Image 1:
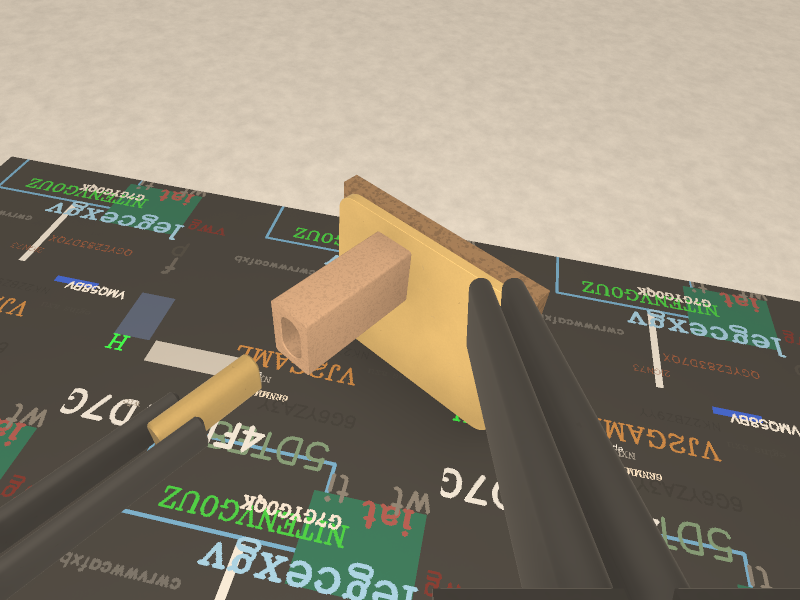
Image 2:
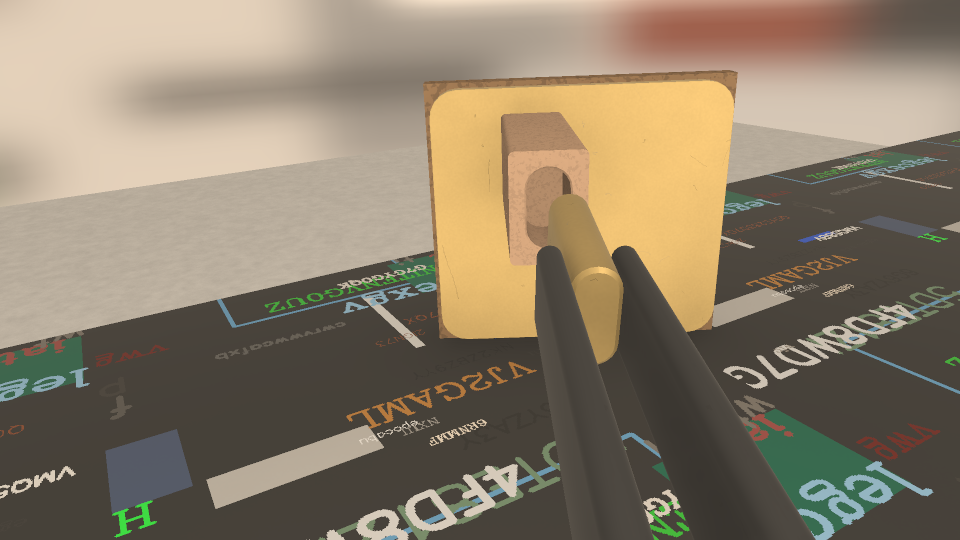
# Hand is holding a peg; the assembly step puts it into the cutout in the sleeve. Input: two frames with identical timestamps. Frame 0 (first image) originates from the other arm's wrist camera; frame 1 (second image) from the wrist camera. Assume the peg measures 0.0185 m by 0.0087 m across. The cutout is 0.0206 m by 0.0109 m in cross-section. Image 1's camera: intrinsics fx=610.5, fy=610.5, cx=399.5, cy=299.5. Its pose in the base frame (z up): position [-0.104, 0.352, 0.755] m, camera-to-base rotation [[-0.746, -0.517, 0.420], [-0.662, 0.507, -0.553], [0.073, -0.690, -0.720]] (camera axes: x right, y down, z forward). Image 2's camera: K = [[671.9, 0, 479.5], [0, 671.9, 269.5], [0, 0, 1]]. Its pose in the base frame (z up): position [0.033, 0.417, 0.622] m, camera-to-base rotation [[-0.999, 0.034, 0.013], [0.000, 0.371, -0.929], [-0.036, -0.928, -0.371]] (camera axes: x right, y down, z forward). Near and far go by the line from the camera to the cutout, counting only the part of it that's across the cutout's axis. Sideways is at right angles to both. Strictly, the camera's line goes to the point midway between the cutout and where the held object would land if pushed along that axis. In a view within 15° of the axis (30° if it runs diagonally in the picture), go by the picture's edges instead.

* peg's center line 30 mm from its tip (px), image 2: [586, 293]
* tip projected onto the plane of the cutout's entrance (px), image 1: [294, 341]
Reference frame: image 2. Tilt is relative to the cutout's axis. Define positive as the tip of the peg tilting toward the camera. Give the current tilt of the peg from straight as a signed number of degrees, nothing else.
2
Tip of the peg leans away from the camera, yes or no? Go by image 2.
No
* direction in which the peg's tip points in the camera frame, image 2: [0.00, -0.41, 0.91]
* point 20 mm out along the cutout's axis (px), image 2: [557, 235]
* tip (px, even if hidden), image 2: [567, 233]
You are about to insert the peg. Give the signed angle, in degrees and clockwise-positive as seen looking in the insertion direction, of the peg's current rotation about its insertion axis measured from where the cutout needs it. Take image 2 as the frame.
+2°
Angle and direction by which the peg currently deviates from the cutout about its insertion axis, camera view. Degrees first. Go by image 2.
2° clockwise
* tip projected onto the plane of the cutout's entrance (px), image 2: [557, 207]
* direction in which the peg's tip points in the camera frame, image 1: [0.67, -0.53, 0.52]
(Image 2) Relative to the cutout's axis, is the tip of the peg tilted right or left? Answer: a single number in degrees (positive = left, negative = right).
-1
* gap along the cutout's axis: 19.5 mm
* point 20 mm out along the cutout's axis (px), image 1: [248, 368]
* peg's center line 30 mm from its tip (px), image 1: [183, 423]
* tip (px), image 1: [253, 370]
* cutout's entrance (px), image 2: [548, 209]
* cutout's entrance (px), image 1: [290, 338]
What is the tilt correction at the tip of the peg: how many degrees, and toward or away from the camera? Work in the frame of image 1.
2° away from the camera
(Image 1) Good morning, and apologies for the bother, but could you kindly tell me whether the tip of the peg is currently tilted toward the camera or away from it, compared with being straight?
Toward
